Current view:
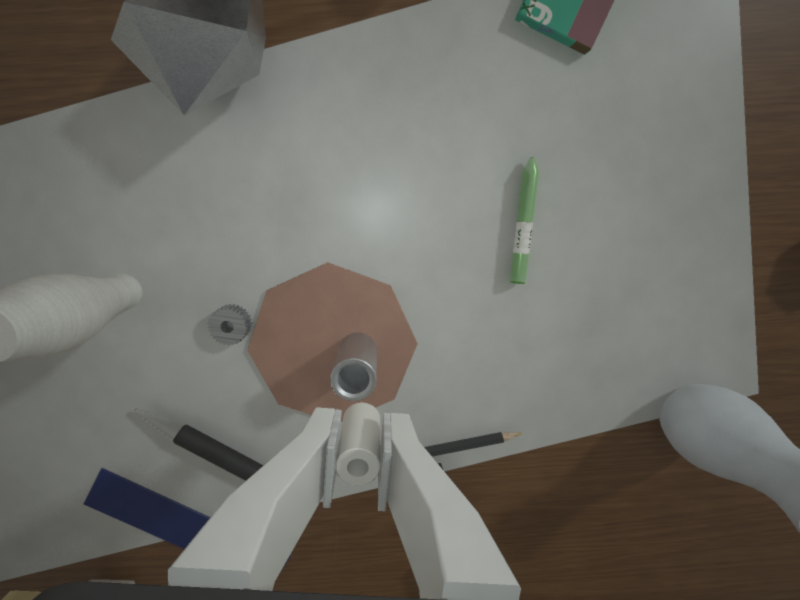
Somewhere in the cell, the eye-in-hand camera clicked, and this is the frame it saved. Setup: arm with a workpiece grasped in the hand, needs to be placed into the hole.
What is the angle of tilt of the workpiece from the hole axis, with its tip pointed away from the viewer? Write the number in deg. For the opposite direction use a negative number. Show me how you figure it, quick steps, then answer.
If it were straight, the workpiece would be seen about 31° from end-on
It's seen about 34° from end-on
Its back end leans 34 - 31 = 3° away from the viewer, so its tip points toward the viewer
So: -3
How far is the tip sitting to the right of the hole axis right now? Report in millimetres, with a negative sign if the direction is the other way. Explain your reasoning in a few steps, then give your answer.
Tip at (361, 419), hole at (353, 380)
Gap along the axis ≈ 34.7 mm
Pushed straight in, it lands at (365, 380)
Its miss has a component of 11.8 px to the right
Scale that way ≈ 2.02 px/mm
Offset = 11.8 / 2.02 = 5.8 mm
So: 5.8
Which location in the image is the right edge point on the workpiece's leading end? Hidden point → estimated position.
(380, 420)
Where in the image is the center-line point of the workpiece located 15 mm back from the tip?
(359, 443)
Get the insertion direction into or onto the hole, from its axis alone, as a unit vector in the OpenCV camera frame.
[-0.02, -0.22, 0.98]
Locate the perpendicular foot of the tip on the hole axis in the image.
(347, 418)
